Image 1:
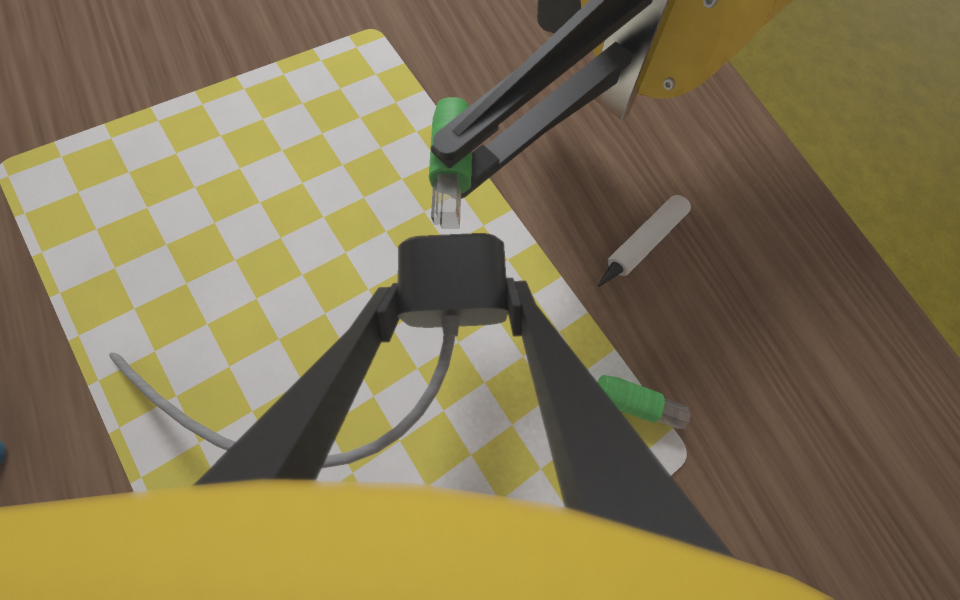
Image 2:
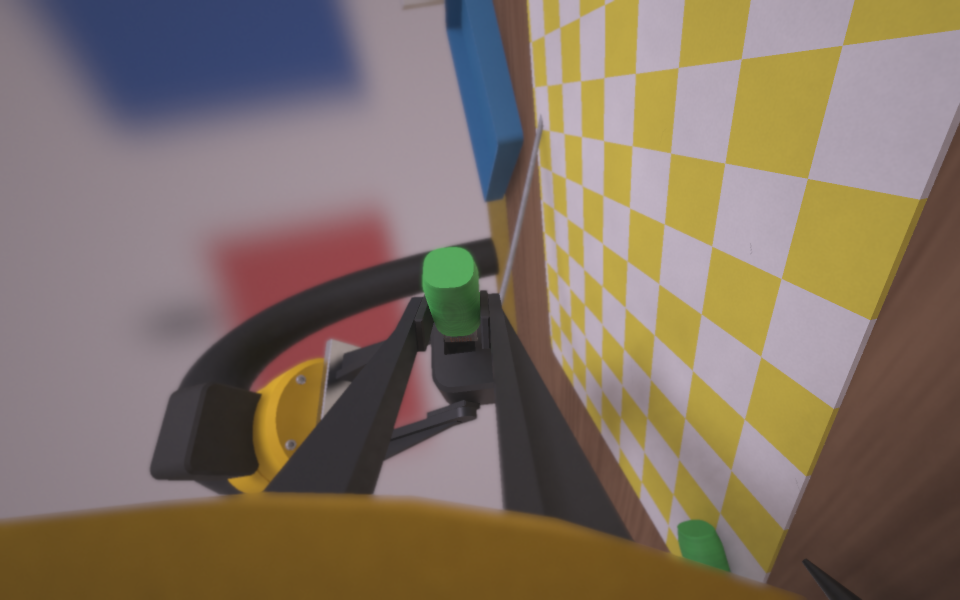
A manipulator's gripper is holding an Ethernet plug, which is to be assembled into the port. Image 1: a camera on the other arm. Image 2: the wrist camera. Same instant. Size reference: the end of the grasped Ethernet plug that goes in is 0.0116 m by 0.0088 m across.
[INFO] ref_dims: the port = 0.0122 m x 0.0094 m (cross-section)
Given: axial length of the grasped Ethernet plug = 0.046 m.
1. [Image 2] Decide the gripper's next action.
Swing the Ethernet plug's back end 3° left and 4° farther from the camera, pivoting on its tip. Twist it 3° counterclockwise, as seen from its back end. Shift the Ethernet plug 2.1 mm left. Then slide it straight in.
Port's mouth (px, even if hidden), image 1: (448, 246)
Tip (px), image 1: (448, 221)
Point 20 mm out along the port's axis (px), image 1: (446, 191)
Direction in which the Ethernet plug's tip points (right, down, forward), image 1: [-0.02, 0.96, -0.29]
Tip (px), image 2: (461, 333)
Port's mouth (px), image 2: (459, 344)
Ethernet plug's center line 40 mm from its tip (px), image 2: (450, 278)
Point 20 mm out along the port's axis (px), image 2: (451, 321)
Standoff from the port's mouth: 9.9 mm
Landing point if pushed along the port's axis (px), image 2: (464, 343)
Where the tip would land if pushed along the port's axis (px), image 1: (448, 248)
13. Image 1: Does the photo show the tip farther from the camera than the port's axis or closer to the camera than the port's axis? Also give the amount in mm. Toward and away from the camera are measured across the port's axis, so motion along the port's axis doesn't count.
Farther, 2.1 mm
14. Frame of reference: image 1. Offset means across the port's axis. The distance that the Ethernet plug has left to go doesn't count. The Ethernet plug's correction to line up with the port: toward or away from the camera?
Toward
